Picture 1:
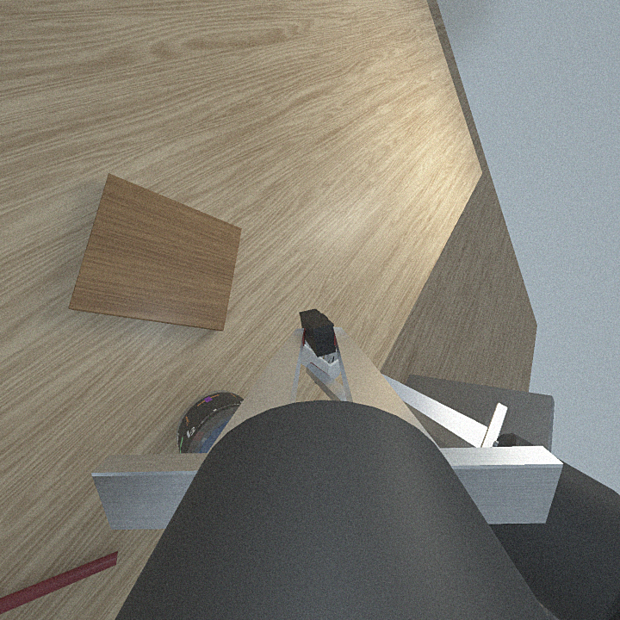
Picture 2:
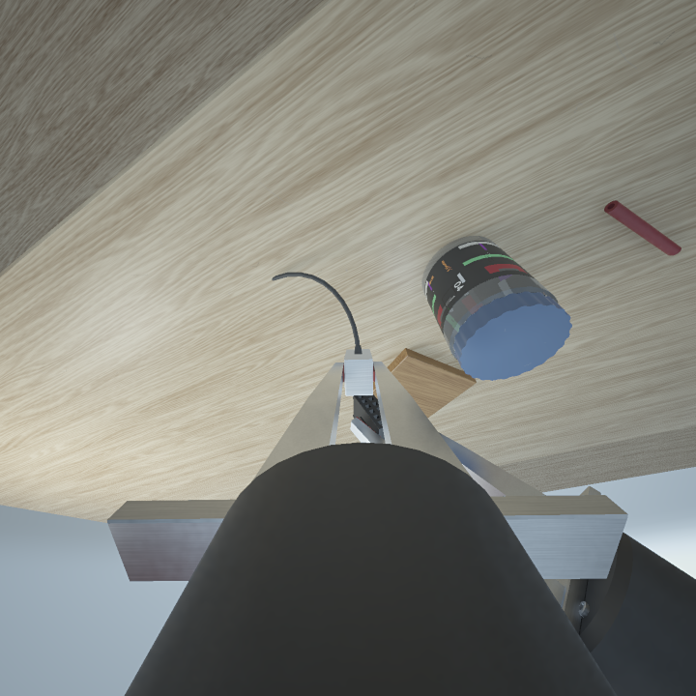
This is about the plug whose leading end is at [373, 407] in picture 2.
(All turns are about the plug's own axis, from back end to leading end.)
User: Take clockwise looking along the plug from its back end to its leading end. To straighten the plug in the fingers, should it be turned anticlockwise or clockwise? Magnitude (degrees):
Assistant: 18° clockwise

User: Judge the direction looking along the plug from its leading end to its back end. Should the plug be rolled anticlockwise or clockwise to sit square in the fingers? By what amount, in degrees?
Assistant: 18° anticlockwise

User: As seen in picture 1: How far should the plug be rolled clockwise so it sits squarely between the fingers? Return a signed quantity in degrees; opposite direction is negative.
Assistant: 18

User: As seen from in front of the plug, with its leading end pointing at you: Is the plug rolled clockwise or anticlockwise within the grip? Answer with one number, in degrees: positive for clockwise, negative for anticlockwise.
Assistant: 18

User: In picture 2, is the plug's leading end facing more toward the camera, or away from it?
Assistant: Toward
